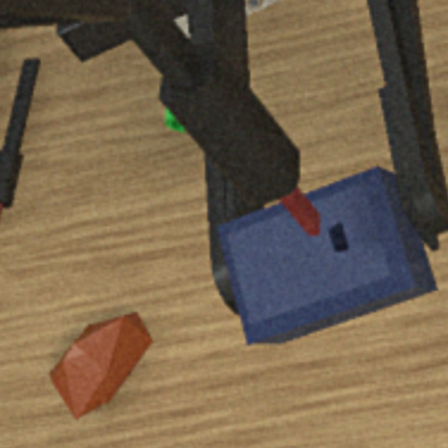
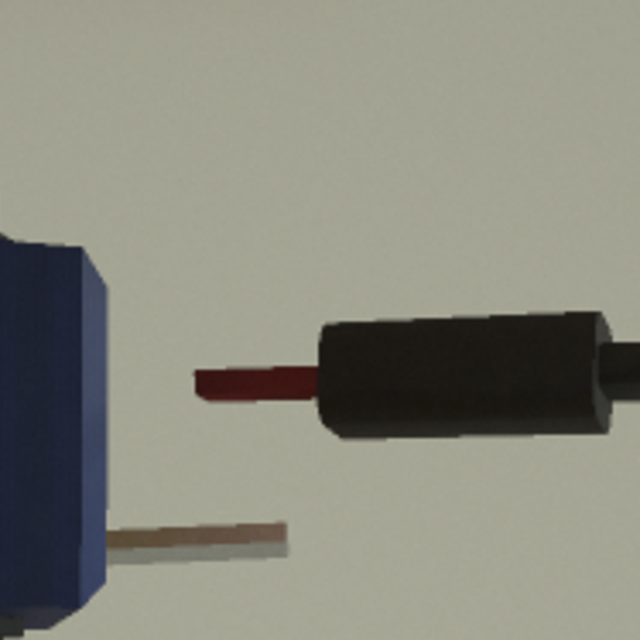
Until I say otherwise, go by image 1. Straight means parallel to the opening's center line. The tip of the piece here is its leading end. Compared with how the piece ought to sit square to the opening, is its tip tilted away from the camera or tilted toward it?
Toward it
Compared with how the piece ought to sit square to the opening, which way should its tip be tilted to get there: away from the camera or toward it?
Away from the camera
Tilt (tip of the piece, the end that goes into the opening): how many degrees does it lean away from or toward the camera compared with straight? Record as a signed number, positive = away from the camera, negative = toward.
-21°
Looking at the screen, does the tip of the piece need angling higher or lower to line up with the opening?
Higher
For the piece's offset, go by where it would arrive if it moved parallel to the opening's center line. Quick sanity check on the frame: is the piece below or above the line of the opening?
Above
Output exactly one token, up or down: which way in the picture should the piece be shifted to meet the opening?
down
